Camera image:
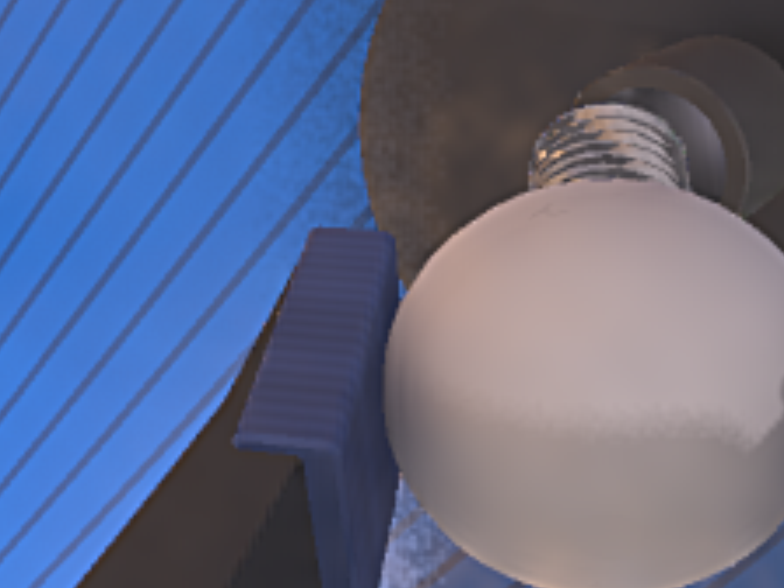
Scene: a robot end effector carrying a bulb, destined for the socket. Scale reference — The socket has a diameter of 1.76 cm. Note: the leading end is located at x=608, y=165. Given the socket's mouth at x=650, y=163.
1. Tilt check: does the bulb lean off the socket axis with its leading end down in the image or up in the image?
Up

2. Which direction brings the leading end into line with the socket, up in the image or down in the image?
Down

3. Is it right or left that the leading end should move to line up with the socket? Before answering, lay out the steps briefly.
Leading end at x=608, y=165, socket at x=650, y=163
Gap along the axis ≈ 5.1 mm
Pushed straight in, it lands at x=629, y=154
Its miss has a component of 21.4 px left
Scale that way ≈ 8.43 px/mm
Offset = 21.4 / 8.43 = 2.5 mm
Answer: Right

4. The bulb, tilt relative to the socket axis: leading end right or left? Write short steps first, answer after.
Leading end at x=608, y=165
50 mm back along its center line: x=608, y=477
If it were straight, that would be at x=320, y=306
The difference has a component of 248.0 px right
At about 11.68 px/mm, that's 248.0 / 11.68 = 21.2 mm
Its back end leans asin(21.2 / 50) = 25° that way, so its leading end points left
Answer: Left

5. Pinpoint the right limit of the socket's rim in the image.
x=726, y=171

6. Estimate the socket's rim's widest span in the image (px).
157 px

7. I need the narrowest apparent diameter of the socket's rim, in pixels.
140 px

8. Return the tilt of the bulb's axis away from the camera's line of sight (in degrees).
31°
